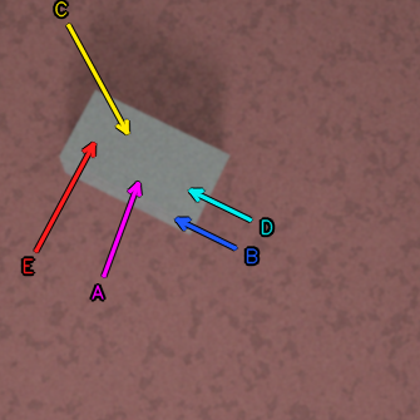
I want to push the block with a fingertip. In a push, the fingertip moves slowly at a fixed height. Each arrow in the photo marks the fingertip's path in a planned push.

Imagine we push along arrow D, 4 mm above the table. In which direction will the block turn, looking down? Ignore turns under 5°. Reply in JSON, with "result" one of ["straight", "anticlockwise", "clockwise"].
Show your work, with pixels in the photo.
The push goes from (250, 219) to (191, 190).
In the photo, it goes mostly left.
The center of mass is at (144, 164). Projected to the push's height, it's at (143, 169).
The push's line passes through the center of mass.
Pushing left, through the center of mass, slides it with almost no turn.
Answer: {"result": "straight"}
